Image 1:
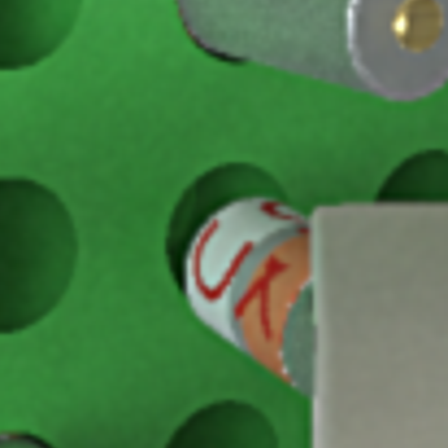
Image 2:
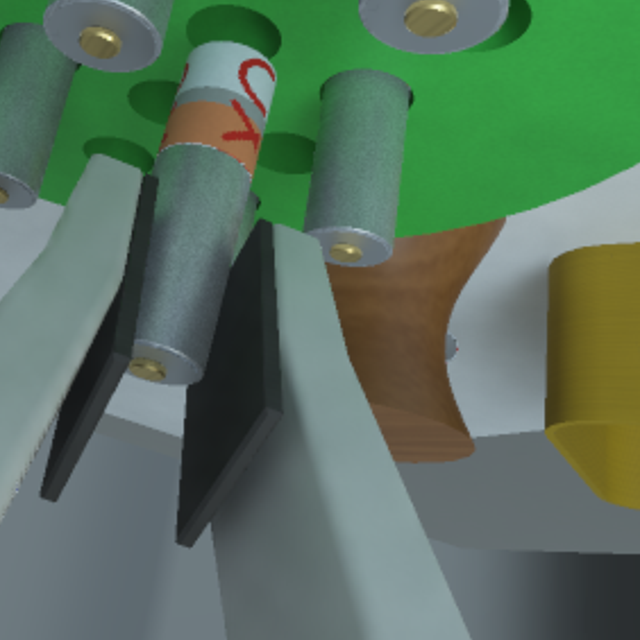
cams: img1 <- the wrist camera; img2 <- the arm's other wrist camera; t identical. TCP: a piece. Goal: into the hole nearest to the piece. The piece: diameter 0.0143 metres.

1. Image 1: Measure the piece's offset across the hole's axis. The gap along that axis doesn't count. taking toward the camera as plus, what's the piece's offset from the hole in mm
+3.3 mm
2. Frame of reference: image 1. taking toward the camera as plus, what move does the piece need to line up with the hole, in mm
-3.3 mm
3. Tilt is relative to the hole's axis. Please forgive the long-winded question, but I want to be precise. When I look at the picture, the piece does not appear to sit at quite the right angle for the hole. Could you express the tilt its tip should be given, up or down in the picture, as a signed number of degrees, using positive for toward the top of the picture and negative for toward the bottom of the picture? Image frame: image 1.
-5.3°
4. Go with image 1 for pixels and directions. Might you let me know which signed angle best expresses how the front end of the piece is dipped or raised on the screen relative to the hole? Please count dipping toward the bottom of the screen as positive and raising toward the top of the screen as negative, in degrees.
-5.3°
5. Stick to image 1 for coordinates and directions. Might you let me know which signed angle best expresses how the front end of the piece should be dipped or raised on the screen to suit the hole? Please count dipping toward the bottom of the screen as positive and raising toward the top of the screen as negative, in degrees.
+5.3°
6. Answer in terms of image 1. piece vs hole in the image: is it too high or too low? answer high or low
low
